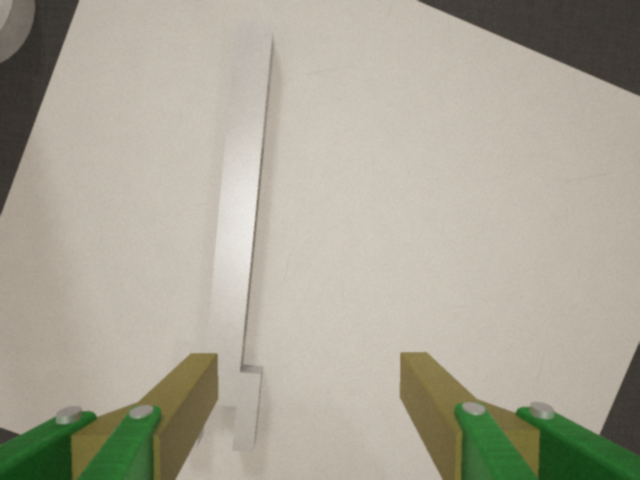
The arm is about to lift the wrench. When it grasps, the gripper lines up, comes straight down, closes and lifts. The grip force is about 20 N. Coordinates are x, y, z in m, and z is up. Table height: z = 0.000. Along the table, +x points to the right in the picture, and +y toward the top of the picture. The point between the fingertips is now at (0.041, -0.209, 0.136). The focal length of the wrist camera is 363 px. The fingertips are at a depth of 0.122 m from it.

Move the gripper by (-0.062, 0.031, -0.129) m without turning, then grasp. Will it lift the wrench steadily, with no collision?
Yes

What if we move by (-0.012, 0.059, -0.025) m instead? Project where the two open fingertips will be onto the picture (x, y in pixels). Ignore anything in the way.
(200, 203) and (354, 203)

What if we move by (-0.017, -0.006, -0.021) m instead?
(186, 370) and (342, 369)

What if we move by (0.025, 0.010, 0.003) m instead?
(292, 349) and (477, 348)
